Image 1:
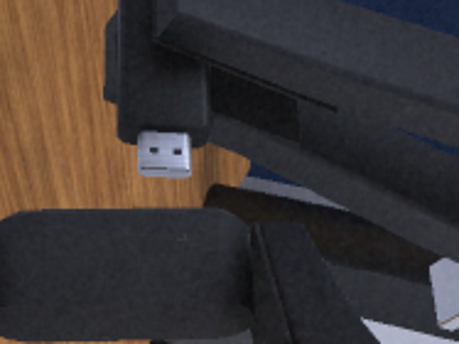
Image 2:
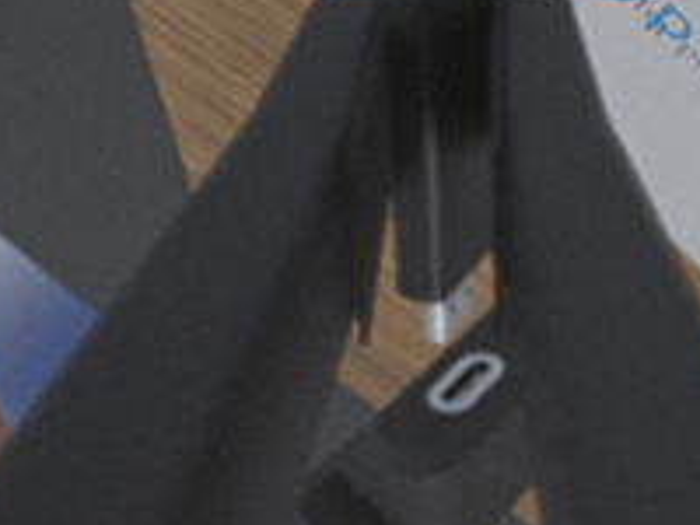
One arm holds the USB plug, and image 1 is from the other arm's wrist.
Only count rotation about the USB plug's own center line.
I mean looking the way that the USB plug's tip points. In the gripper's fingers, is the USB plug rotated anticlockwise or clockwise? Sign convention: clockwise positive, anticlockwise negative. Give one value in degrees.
24

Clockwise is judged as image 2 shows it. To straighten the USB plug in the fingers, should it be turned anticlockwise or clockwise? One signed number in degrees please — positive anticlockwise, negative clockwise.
24

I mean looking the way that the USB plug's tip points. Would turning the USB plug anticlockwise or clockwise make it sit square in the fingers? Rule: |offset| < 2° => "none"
anticlockwise

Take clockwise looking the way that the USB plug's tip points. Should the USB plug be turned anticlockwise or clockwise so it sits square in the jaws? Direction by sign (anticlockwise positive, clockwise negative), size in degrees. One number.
24
